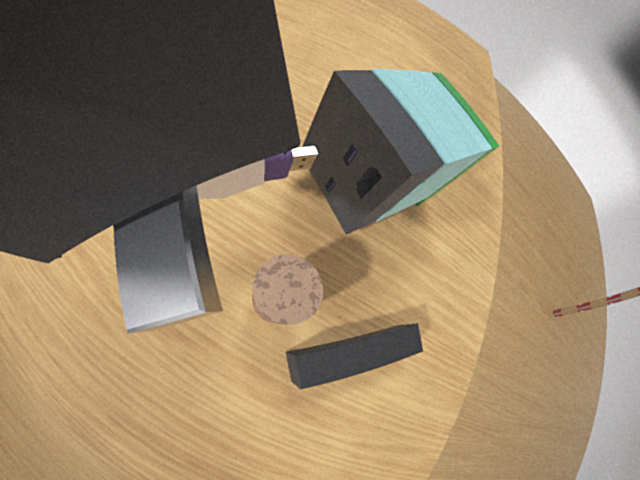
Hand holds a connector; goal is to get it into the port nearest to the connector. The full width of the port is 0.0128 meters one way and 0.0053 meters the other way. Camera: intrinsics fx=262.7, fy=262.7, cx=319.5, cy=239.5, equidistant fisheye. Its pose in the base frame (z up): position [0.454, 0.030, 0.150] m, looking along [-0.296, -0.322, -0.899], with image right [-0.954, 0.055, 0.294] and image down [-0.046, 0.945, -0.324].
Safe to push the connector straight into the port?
No. Tilt the connector's tail end 8.7 degrees down in the image and 4.9 degrees closer to the camera, pivoting on its tip. Move the connector 3.5 mm down in the image and 2.0 mm closer to the camera. Then push it straight in.

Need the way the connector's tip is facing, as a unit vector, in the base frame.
[-0.96, -0.28, 0.00]

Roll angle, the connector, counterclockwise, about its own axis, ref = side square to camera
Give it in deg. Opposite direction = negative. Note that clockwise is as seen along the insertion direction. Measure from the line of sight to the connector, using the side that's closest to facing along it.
33.7

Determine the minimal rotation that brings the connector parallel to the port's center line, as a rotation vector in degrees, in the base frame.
[0, 0, 10]
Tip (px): (312, 157)
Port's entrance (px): (349, 155)
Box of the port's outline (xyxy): [342, 143, 358, 166]
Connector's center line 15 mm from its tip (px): (281, 161)
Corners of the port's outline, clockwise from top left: (352, 143), (358, 151), (347, 166), (342, 158)
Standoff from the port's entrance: 19.0 mm
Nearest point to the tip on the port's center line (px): (316, 164)
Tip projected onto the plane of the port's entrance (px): (345, 149)
